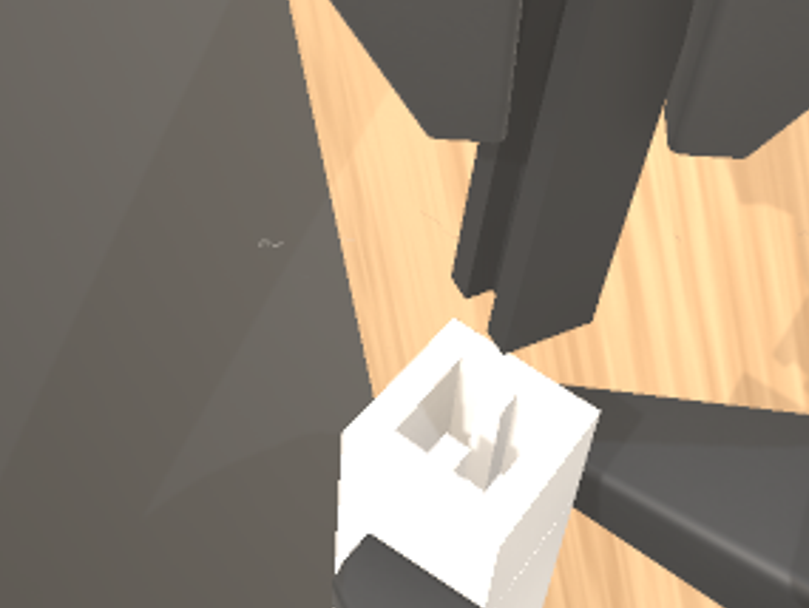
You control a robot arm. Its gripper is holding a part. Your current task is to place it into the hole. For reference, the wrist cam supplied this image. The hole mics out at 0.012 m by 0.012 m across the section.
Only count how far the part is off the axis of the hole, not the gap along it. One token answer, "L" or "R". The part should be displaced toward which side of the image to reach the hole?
L

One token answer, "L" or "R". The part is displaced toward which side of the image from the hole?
R

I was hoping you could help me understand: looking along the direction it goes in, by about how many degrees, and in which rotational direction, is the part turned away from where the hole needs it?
25° clockwise

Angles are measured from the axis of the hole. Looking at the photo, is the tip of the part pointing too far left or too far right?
It's pointing too far left.

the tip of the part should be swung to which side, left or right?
right

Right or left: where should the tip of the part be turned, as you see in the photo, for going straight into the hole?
right

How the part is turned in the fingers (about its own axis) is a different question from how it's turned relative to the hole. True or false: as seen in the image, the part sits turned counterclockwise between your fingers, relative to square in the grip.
True

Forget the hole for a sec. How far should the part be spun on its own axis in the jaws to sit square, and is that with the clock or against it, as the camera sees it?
31 degrees with the clock

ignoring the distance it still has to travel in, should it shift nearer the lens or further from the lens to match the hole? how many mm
nearer the lens, 6.1 mm

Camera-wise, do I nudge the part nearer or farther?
nearer
